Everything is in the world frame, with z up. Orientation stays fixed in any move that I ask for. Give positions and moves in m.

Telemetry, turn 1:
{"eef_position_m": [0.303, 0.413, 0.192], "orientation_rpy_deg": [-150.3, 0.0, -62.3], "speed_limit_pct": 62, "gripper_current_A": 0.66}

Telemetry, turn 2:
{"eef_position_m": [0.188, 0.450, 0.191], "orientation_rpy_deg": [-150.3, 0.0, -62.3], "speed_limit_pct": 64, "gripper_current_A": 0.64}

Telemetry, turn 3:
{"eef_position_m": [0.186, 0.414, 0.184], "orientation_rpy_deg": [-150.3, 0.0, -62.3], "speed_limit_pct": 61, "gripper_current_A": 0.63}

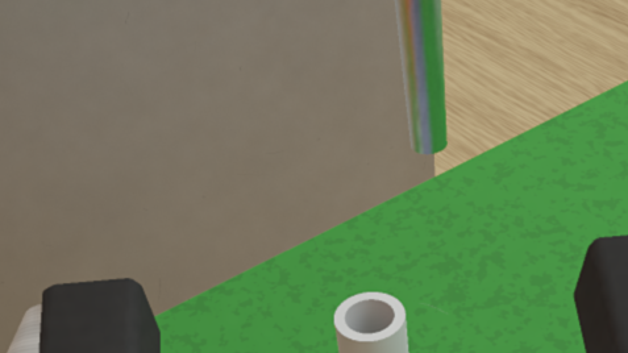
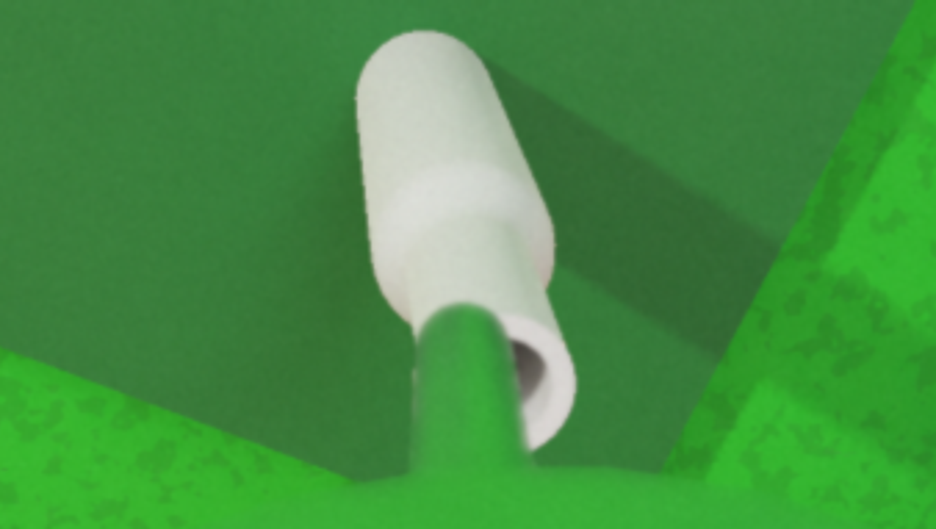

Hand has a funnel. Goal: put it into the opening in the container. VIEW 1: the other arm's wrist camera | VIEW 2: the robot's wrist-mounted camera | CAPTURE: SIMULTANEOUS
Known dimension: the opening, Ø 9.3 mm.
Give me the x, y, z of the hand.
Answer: [0.186, 0.414, 0.184]

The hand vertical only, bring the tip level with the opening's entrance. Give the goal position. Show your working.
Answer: Now at [0.186, 0.414, 0.184]
Move by [0.000, 0.000, -0.030]
x: 0.186 + 0.000 = 0.186
y: 0.414 + 0.000 = 0.414
z: 0.184 - 0.030 = 0.154
=> [0.186, 0.414, 0.154]

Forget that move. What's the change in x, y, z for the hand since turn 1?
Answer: [-0.117, 0.001, -0.008]

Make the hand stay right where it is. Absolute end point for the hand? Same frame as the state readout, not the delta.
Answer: [0.186, 0.414, 0.184]
